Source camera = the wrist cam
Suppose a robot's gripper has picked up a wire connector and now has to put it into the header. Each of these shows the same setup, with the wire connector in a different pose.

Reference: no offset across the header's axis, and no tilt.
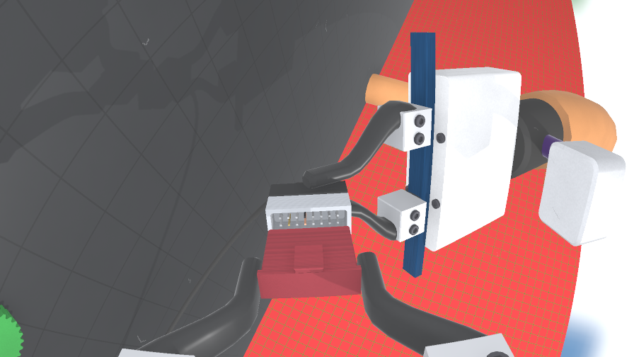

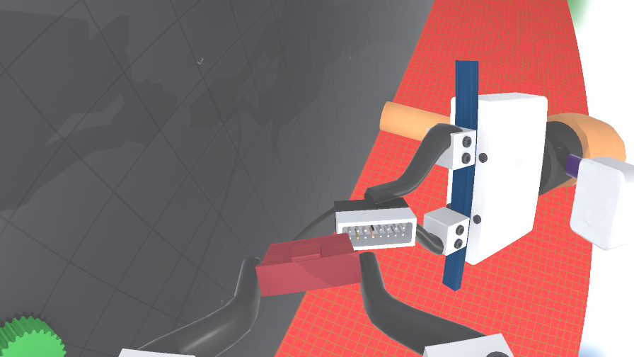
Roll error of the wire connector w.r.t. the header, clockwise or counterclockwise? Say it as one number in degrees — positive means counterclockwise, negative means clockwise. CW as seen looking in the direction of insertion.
6
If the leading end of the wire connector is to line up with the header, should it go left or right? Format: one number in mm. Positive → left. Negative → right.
-24.8
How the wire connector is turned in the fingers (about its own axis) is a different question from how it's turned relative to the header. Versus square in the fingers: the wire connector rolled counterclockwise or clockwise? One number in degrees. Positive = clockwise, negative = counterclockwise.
-6
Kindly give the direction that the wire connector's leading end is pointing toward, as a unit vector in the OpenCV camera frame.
[0.00, -0.09, 1.00]

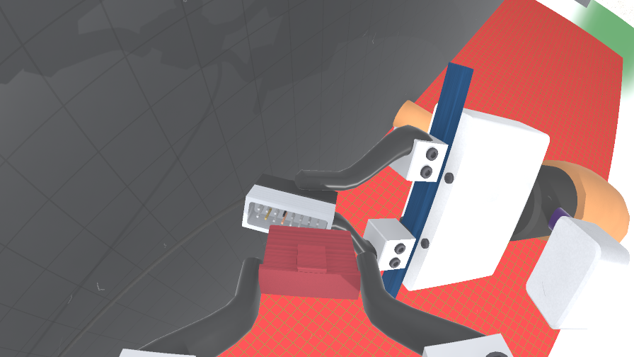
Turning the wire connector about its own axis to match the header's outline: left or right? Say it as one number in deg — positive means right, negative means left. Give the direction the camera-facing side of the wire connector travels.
6
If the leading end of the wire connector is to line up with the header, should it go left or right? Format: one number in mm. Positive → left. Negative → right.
9.1
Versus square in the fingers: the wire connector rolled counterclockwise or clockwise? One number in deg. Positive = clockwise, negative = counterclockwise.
8
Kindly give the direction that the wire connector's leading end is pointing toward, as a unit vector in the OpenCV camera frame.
[-0.03, -0.39, 0.92]

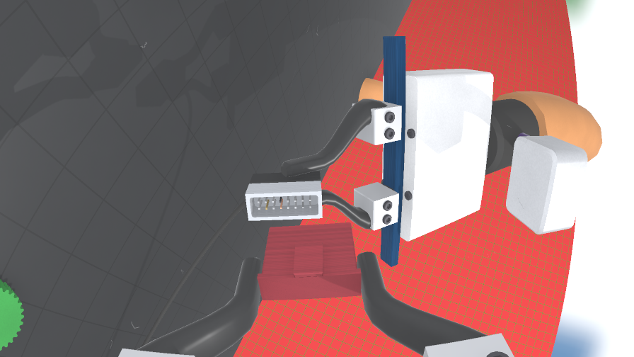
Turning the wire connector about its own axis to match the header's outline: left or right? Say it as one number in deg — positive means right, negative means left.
2
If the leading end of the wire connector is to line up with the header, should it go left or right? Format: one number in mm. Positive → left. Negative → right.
10.3
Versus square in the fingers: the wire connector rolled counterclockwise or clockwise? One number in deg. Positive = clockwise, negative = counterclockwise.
-2
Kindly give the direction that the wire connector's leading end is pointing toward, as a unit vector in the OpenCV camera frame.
[0.00, -0.48, 0.88]

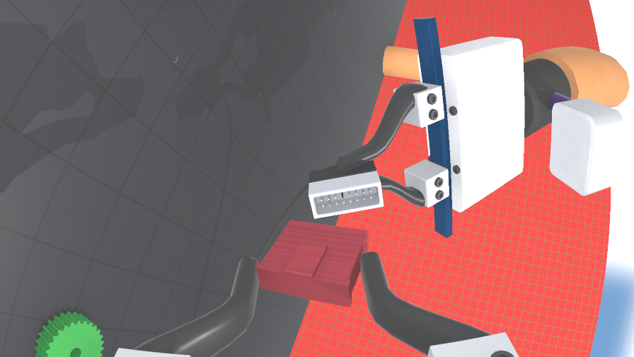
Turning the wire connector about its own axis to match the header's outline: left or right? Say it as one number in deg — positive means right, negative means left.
-6
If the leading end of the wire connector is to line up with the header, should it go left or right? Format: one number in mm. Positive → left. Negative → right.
-7.9
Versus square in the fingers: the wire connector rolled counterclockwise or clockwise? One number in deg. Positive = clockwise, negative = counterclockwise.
-4
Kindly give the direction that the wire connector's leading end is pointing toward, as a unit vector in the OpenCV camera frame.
[0.34, -0.49, 0.80]
